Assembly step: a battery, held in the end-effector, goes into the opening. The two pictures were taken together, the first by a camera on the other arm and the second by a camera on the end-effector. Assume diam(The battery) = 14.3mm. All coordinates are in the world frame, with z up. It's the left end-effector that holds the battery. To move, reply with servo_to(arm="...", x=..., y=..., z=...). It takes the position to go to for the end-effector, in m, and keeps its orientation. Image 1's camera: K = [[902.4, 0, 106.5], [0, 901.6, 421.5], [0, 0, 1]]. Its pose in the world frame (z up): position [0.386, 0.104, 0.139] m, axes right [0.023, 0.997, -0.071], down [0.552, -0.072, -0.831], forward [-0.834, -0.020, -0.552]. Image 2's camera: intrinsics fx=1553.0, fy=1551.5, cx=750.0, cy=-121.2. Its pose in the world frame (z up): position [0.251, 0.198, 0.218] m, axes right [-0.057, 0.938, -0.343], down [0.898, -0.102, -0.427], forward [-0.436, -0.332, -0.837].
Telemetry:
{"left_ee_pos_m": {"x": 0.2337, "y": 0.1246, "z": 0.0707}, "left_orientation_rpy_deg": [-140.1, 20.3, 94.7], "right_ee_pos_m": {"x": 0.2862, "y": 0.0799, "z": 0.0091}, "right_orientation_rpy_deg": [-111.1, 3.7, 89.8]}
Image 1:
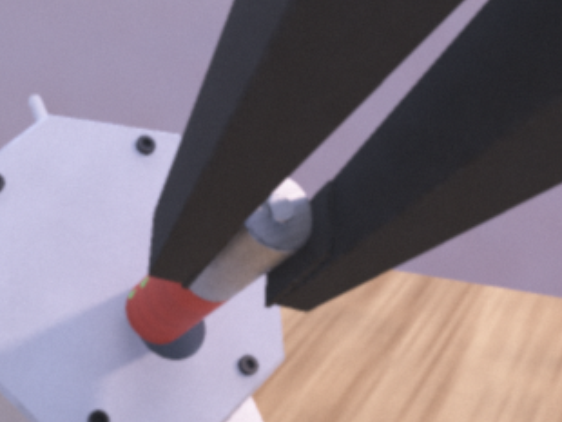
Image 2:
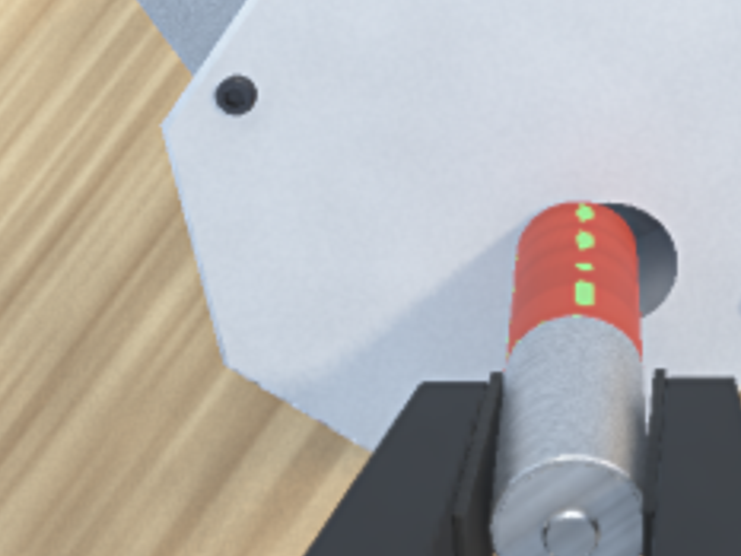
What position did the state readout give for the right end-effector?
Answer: {"x": 0.2862, "y": 0.0799, "z": 0.0091}
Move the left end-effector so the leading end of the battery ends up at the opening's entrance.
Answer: servo_to(arm="left", x=0.2343, y=0.1278, z=0.0677)
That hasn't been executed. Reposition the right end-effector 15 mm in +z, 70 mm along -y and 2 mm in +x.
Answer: servo_to(arm="right", x=0.2882, y=0.0099, z=0.0241)
